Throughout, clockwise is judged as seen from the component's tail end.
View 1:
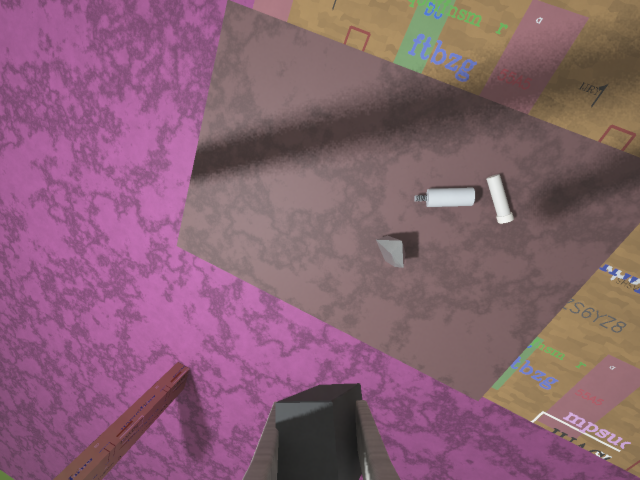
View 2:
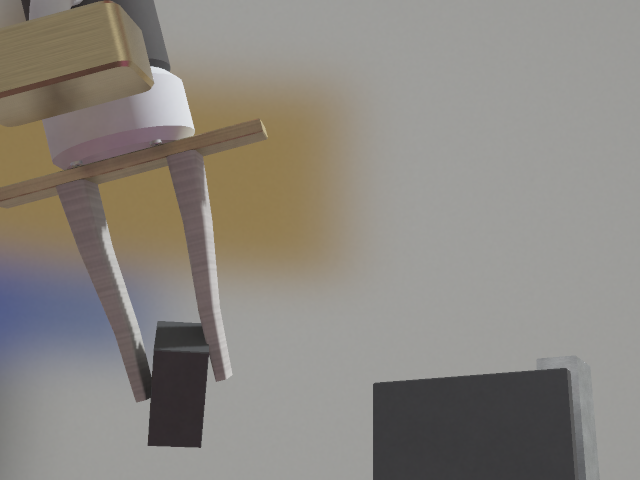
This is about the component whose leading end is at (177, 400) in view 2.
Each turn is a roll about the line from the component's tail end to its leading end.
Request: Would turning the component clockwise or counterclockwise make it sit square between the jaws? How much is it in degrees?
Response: clockwise, 21°
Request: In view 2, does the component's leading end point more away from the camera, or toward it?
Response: toward
